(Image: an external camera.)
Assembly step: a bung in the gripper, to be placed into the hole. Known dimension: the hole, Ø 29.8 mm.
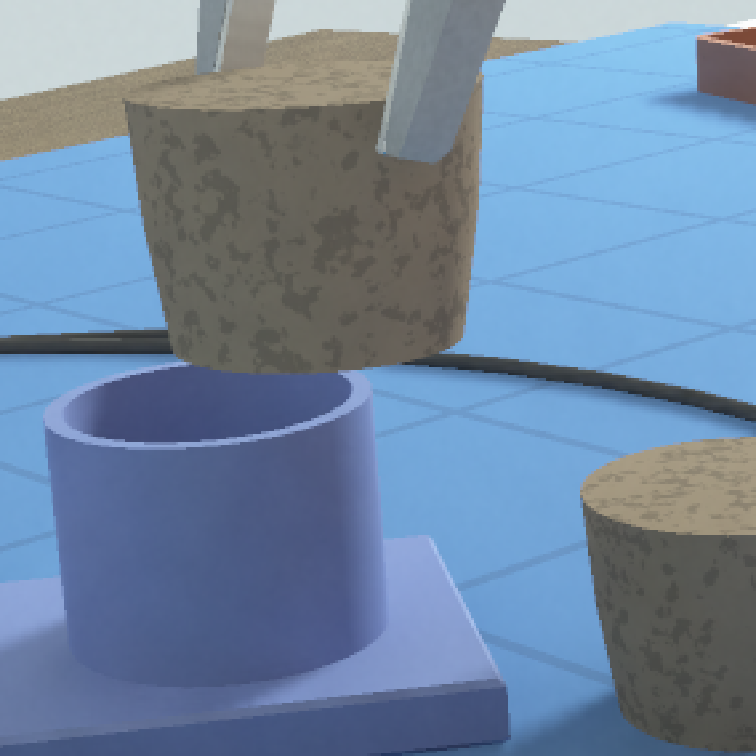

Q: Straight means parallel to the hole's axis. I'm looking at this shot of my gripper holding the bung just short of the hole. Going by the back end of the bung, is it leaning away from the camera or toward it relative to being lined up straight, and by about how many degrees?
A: Away from the camera, 2°

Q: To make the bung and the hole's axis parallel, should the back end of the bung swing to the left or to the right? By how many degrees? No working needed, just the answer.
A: 1° left

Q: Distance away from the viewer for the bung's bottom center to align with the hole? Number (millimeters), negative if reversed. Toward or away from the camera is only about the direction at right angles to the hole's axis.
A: 33.6
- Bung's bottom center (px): [317, 340]
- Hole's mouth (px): [207, 399]
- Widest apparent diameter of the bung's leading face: 291 px
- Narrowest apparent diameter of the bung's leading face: 63 px
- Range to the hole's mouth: 27.0 cm
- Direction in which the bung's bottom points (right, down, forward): [0.06, 0.97, 0.25]
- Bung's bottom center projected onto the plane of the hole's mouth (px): [330, 488]
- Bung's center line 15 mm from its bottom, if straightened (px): [303, 172]
